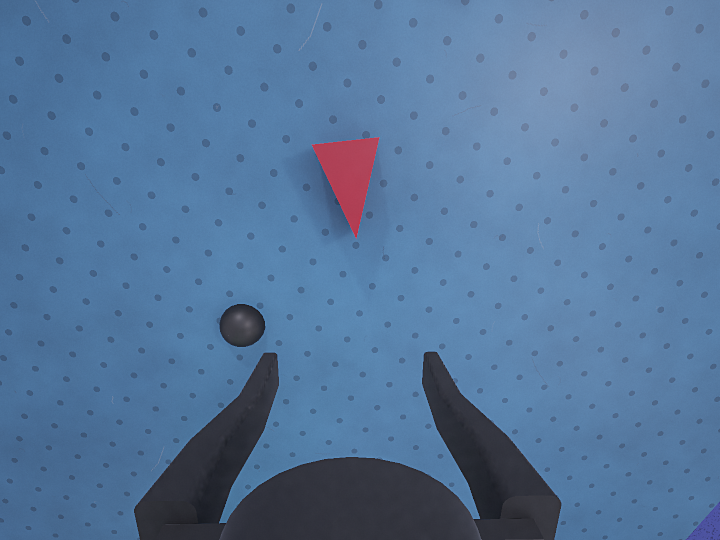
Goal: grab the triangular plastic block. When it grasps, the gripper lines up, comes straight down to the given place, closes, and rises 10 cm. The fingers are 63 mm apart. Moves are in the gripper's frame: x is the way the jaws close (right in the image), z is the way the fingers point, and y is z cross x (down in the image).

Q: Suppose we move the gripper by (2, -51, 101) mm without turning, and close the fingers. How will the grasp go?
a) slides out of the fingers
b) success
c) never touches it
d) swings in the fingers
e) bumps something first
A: b

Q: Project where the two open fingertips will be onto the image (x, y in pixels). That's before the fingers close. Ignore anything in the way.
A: (305, 218) and (401, 218)

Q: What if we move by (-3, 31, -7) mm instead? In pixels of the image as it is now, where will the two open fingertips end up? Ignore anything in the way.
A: (272, 440) and (415, 438)

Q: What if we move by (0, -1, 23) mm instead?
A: (286, 342) and (414, 342)
